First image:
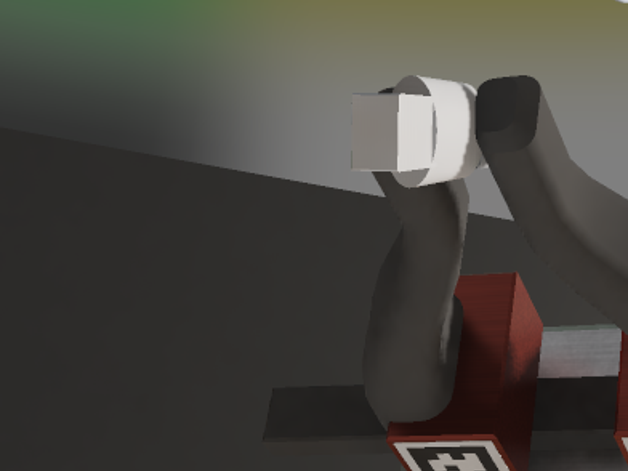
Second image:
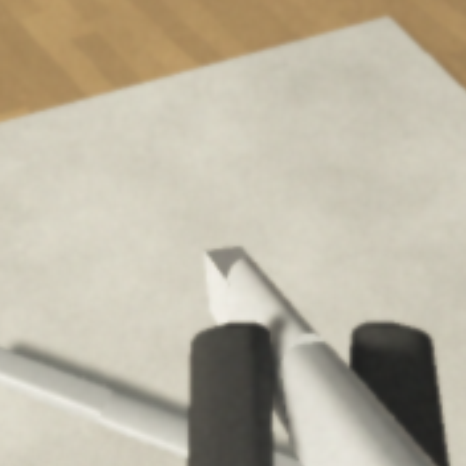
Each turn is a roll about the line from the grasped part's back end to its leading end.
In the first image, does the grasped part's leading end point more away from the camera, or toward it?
toward
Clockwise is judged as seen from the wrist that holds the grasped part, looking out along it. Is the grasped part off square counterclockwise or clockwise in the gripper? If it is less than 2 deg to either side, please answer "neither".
counterclockwise
